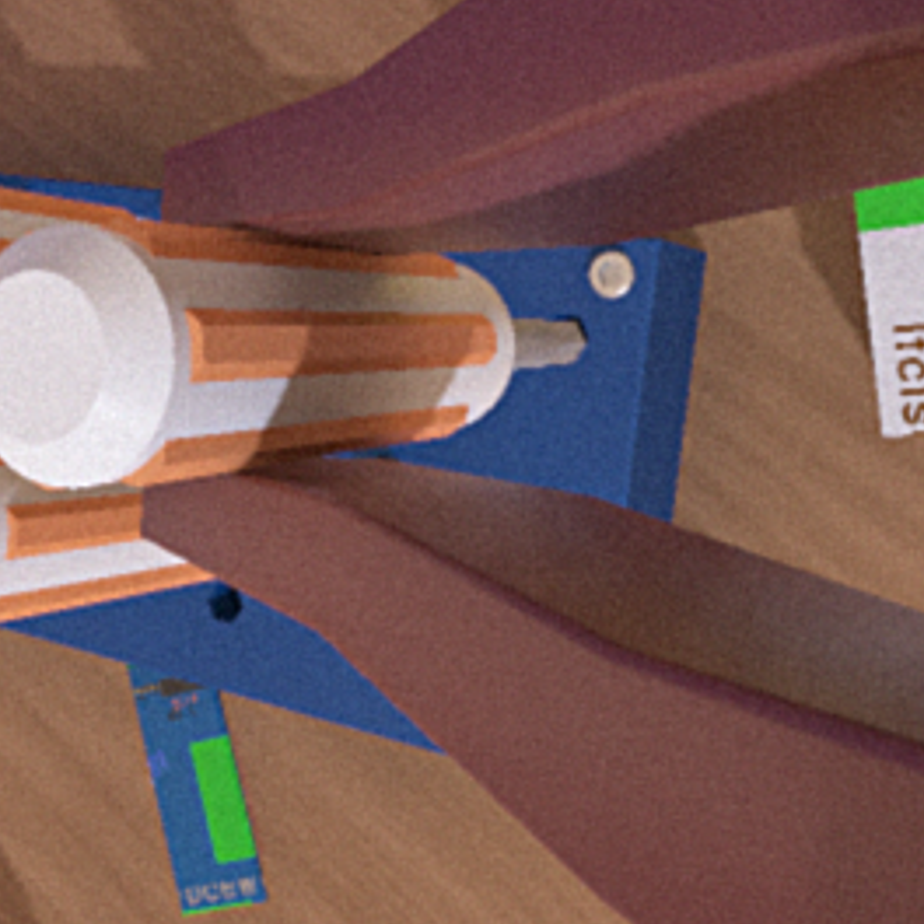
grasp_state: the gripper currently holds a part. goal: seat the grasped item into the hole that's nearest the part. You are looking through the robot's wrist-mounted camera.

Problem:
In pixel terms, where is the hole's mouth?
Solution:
(566, 336)
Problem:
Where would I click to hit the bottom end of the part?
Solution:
(564, 341)
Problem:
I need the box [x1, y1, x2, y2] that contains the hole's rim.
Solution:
[544, 314, 588, 358]
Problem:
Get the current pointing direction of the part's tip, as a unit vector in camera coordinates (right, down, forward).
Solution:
[0.46, 0.02, 0.89]
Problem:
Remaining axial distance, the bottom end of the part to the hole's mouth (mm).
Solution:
18 mm
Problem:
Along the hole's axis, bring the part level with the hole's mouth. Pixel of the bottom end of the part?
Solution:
(610, 345)
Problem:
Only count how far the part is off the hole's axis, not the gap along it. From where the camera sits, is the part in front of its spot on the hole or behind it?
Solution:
in front
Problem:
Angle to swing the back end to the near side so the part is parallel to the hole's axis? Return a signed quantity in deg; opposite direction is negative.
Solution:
-1
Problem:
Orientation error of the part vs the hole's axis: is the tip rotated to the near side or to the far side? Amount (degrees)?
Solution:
1° to the far side
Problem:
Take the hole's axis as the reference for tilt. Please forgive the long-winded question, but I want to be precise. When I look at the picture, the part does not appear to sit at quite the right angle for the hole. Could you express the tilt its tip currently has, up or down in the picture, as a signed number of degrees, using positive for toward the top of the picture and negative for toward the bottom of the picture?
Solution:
+2°
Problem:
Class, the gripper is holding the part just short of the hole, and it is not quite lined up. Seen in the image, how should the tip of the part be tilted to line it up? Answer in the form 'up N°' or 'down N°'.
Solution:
down 2°
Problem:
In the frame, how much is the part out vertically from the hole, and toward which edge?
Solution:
1 mm, toward the bottom edge
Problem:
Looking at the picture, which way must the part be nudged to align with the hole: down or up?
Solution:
Up
